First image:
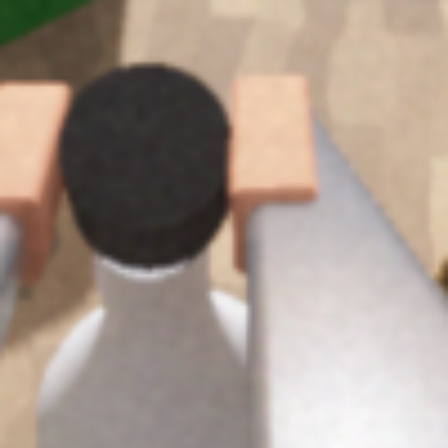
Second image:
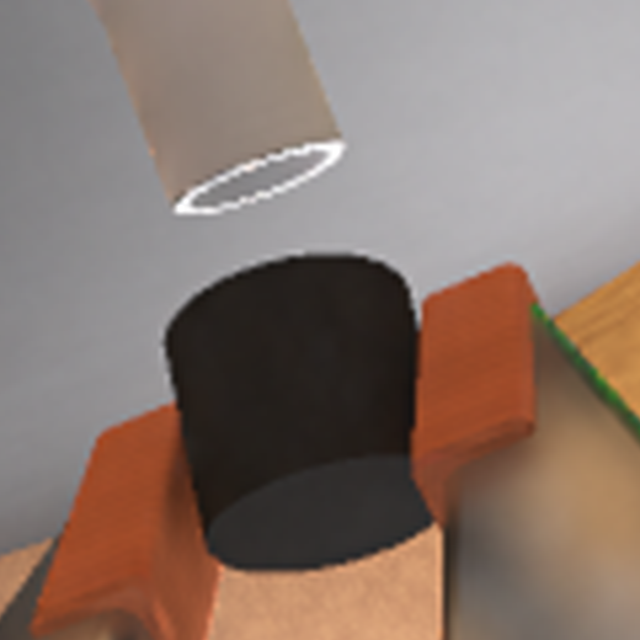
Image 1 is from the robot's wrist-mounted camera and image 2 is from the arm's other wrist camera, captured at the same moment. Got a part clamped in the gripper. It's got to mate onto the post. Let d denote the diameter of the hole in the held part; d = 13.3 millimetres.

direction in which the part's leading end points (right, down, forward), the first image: [-0.05, 0.47, 0.88]

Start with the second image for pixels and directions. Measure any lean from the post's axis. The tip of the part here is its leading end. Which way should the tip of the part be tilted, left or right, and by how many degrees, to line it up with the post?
Left, 6 degrees

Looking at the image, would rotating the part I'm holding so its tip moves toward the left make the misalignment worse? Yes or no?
No
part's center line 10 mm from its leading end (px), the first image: (147, 160)
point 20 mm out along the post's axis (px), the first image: (135, 107)
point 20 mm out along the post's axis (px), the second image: (362, 452)
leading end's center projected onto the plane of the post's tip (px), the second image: (236, 181)
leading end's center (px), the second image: (287, 316)
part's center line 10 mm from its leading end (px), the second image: (318, 449)
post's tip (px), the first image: (149, 230)
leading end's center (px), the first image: (151, 193)

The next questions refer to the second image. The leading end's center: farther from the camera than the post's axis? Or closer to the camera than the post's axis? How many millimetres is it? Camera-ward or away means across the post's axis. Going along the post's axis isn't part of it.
closer, 2 mm

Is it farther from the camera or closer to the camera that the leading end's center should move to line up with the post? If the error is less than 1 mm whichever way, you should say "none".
farther
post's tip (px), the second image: (259, 179)
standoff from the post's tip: 10 mm
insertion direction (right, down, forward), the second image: [-0.37, -0.91, 0.18]

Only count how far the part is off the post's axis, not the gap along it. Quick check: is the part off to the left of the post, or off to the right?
It's off to the left.
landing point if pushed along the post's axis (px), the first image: (157, 251)

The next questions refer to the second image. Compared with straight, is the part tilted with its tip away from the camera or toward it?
It's tilted with its tip away from the camera.

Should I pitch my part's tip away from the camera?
No.

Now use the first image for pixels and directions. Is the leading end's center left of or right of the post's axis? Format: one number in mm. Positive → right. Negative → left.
+1
